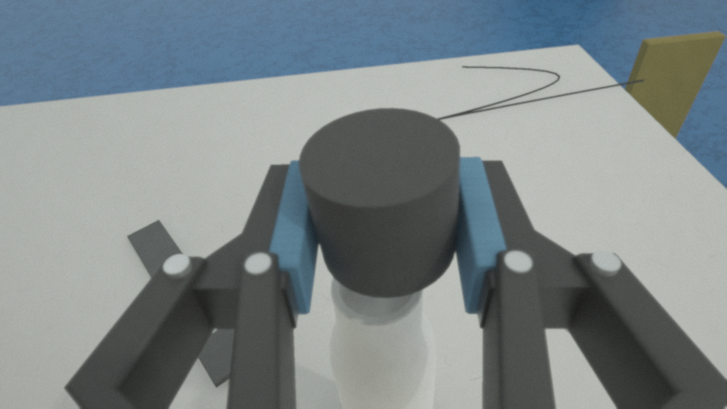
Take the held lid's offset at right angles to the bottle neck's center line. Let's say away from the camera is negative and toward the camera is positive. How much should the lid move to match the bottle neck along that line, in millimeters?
-1.3 mm

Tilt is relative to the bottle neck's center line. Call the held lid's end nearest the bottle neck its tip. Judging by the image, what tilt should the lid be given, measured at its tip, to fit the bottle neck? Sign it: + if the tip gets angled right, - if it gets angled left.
-2°

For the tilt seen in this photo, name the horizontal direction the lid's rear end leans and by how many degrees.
Left, 2°

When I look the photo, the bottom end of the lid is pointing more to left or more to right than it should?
right

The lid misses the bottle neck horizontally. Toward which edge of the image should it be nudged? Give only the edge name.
left

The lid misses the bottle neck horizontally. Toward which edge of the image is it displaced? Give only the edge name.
right

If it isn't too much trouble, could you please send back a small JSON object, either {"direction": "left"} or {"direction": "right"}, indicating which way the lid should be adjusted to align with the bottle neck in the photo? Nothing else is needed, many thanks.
{"direction": "left"}
